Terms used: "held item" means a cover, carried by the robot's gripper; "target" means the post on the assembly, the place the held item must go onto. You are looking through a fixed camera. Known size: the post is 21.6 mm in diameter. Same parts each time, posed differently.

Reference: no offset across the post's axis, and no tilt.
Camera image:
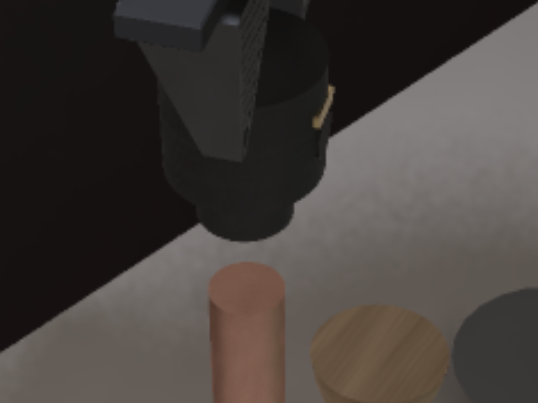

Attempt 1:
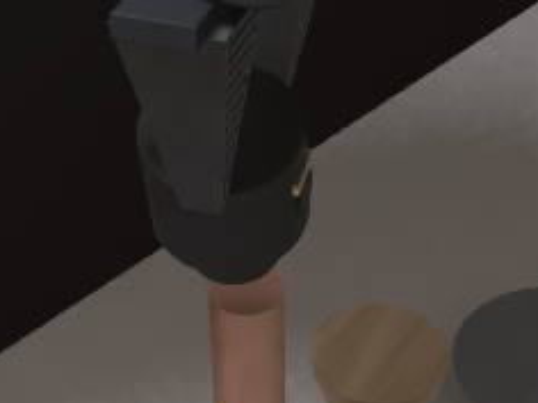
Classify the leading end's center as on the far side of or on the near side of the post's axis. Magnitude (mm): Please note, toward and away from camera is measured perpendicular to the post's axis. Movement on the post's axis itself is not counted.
2 mm to the far side

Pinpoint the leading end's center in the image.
(235, 246)

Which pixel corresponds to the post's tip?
(246, 288)

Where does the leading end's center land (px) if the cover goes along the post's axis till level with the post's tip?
(236, 283)

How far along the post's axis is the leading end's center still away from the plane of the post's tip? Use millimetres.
14 mm

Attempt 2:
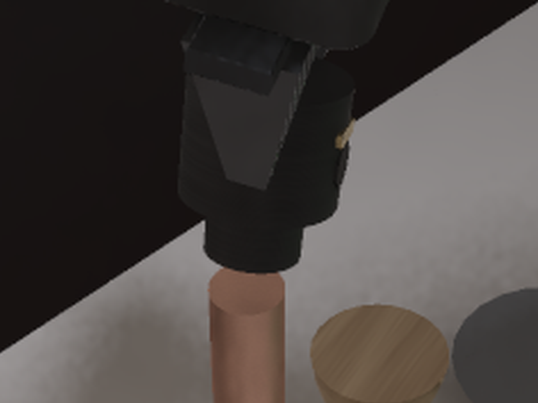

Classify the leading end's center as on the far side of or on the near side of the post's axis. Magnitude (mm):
9 mm to the near side

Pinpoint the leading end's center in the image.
(251, 252)

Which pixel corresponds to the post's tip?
(246, 288)

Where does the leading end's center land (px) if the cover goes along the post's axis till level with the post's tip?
(252, 310)

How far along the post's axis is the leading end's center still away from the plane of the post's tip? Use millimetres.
21 mm

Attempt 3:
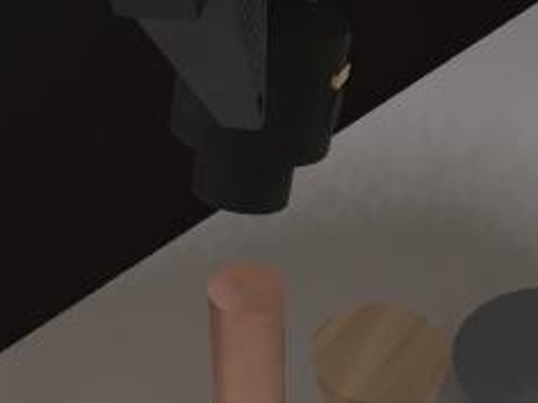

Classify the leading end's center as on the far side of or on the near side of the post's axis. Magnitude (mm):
2 mm to the far side

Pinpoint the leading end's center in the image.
(239, 195)

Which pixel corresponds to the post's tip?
(246, 288)

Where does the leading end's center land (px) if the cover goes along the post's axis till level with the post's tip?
(241, 283)

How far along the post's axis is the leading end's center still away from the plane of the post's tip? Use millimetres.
31 mm

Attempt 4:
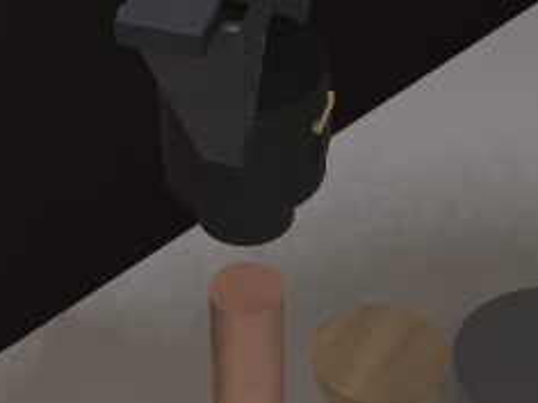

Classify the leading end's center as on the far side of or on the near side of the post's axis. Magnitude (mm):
0 mm

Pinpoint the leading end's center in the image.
(245, 214)

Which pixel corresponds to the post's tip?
(246, 288)

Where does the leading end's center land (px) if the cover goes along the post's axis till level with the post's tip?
(247, 288)

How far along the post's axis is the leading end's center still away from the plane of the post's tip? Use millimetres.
27 mm

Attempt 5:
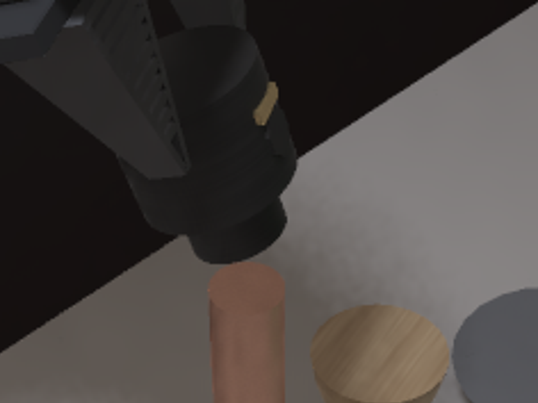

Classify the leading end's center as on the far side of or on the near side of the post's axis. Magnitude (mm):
10 mm to the near side

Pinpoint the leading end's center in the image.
(240, 232)

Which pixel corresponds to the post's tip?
(246, 288)

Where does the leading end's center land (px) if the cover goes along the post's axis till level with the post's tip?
(241, 314)

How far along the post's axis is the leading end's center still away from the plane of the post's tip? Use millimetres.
29 mm

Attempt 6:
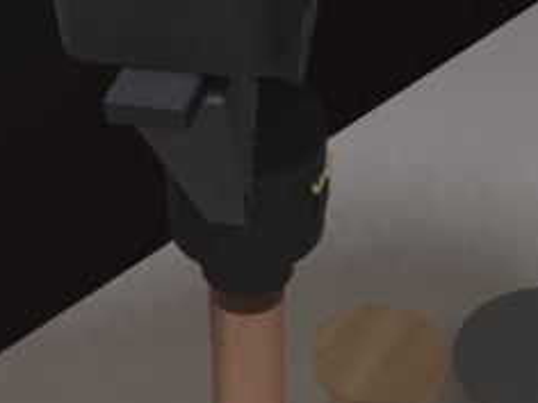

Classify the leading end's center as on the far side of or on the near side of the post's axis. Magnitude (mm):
2 mm to the far side

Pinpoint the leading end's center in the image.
(247, 266)

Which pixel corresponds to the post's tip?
(246, 288)

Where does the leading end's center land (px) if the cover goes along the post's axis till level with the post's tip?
(248, 282)

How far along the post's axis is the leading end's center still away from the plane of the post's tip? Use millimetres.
6 mm

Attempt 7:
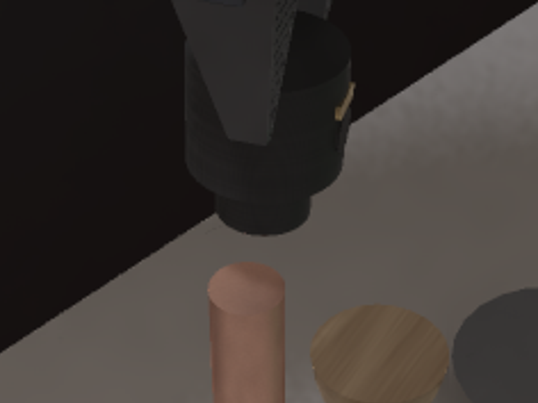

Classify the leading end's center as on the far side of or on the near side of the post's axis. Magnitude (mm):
9 mm to the far side

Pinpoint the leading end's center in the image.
(262, 208)

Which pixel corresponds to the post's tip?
(246, 288)

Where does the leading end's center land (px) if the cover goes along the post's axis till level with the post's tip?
(263, 265)

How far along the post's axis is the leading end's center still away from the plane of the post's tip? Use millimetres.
21 mm
